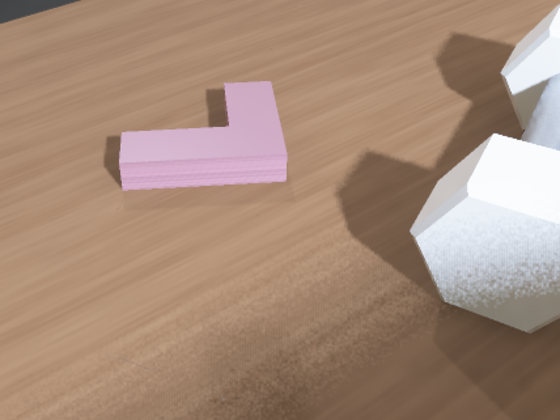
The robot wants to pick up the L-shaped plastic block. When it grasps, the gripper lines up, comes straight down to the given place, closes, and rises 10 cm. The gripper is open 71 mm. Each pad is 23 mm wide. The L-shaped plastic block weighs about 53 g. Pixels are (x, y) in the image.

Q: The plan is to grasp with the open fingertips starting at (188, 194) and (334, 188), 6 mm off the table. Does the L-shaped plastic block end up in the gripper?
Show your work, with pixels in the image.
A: Way in: a finger hits the L-shaped plastic block at (160, 160).
Answer: No.
